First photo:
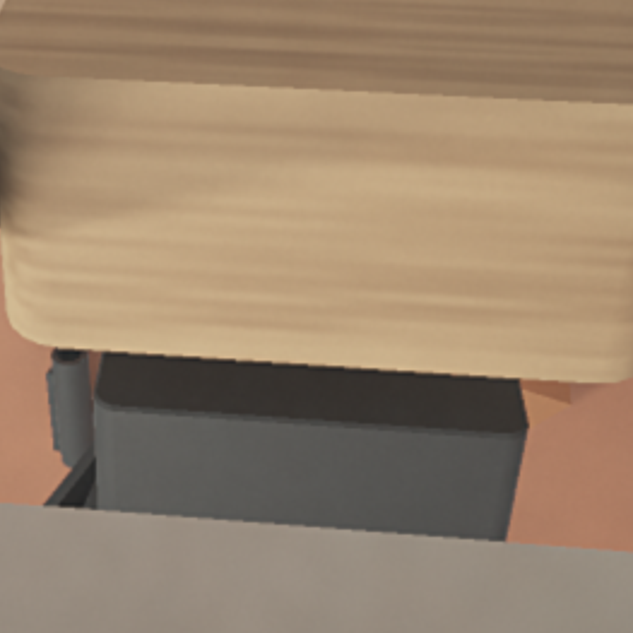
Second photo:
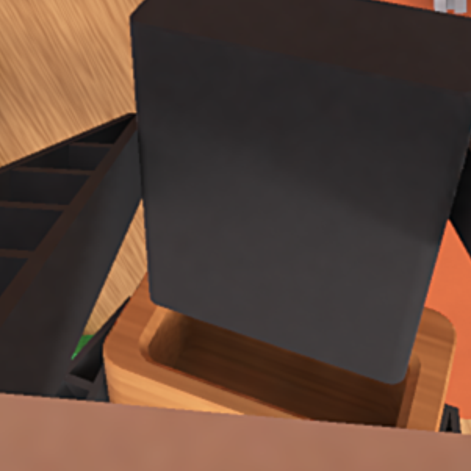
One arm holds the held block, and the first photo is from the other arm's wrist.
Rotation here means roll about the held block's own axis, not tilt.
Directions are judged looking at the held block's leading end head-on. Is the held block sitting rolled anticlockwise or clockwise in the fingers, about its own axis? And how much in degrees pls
anticlockwise, 17.4 degrees

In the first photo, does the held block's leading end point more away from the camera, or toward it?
toward

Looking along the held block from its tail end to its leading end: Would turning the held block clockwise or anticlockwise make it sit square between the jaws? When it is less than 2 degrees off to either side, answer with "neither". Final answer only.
anticlockwise

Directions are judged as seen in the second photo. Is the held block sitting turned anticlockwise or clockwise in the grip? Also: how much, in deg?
clockwise, 17.4 degrees
